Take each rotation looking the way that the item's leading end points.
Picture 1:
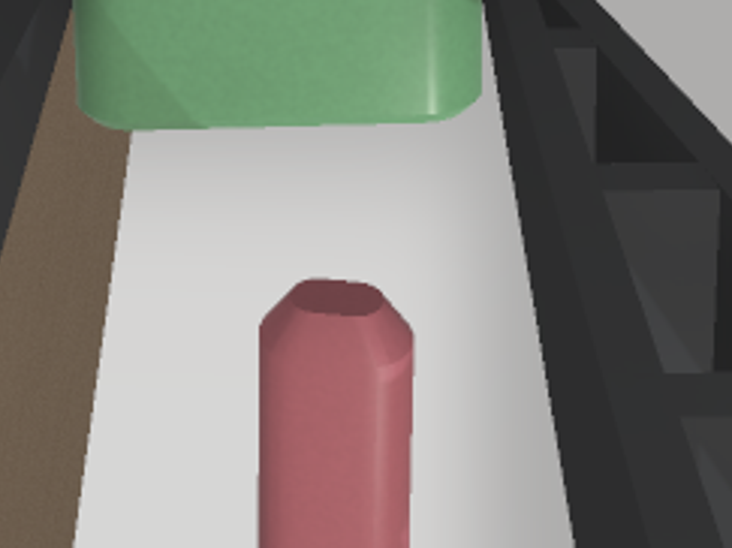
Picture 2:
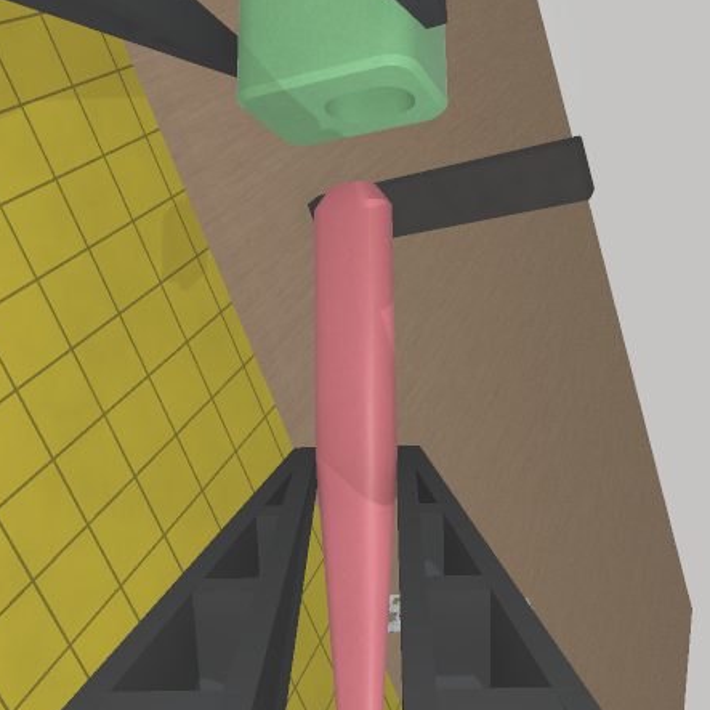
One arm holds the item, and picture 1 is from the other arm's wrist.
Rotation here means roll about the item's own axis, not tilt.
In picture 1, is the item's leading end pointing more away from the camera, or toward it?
Toward

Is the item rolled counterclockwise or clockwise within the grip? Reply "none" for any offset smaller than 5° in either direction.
Counterclockwise
